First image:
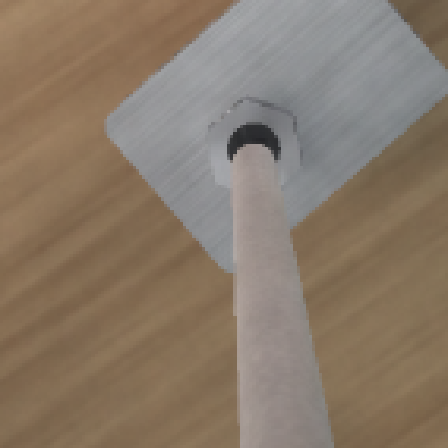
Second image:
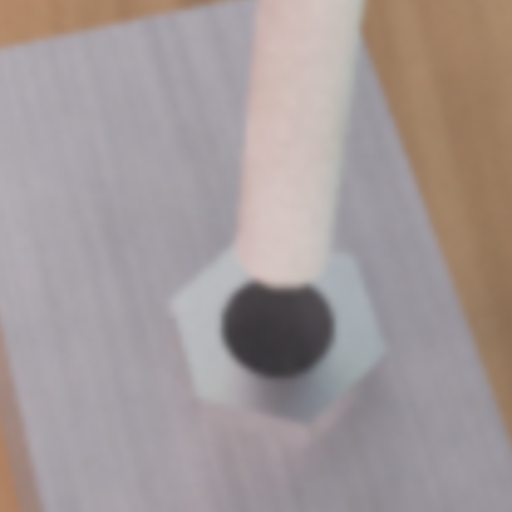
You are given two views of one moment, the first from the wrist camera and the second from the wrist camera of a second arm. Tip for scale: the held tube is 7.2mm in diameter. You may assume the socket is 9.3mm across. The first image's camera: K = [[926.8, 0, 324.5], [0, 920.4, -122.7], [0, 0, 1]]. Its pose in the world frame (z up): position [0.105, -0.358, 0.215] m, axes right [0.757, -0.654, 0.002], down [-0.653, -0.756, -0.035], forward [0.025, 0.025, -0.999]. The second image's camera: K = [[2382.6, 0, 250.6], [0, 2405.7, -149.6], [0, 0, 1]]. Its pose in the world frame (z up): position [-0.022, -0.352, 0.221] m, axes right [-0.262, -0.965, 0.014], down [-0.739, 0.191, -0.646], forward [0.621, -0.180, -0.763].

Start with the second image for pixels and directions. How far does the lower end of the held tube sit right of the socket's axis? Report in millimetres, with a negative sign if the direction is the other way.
+0.2
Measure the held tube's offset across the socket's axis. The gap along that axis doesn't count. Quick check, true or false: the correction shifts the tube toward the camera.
True
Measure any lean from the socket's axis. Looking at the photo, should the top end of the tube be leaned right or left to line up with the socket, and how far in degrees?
Left, 2°
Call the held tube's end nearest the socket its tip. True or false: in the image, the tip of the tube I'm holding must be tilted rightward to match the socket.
True
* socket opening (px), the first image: (253, 149)
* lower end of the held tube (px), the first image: (253, 165)
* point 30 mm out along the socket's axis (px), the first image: (238, 203)
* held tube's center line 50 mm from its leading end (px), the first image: (268, 287)
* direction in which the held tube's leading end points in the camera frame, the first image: [-0.11, 0.04, 0.99]
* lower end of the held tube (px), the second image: (283, 247)
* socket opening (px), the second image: (277, 325)
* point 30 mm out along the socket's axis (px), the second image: (287, 113)
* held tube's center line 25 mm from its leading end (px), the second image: (307, 30)
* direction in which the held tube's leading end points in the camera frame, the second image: [-0.06, 0.72, 0.70]
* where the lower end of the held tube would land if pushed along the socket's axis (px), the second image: (280, 317)
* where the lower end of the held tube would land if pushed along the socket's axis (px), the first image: (258, 148)
